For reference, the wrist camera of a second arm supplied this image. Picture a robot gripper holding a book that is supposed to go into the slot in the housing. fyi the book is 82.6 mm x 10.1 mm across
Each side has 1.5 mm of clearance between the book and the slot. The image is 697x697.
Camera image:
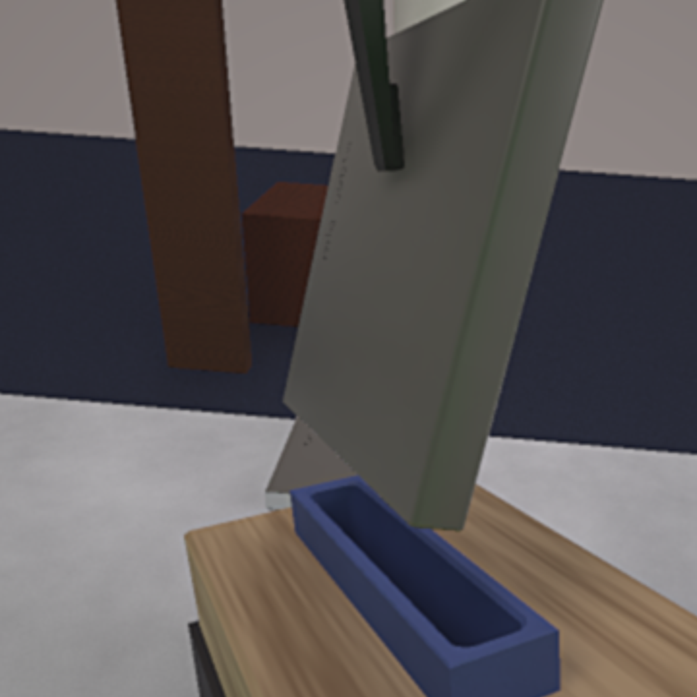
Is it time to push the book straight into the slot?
No. Swing the book's rear end 18.6 degrees left and 3.7 degrees towards the camera, pivoting on its leading end. Move the book 6 mm right. Then slide it straight in.
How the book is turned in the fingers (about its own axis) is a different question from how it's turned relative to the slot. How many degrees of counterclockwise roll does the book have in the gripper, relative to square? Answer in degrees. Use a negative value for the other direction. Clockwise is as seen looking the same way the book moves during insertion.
5.3
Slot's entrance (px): (394, 543)
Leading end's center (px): (354, 453)
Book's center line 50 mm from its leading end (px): (411, 207)
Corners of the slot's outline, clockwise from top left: (306, 491), (354, 480), (528, 624), (459, 648)
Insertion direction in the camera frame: [0.07, 0.96, 0.28]
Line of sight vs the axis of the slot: 65.4 degrees
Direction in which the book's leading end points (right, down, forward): [-0.24, 0.95, 0.18]
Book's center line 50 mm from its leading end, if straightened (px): (326, 198)
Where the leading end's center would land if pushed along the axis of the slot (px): (364, 546)
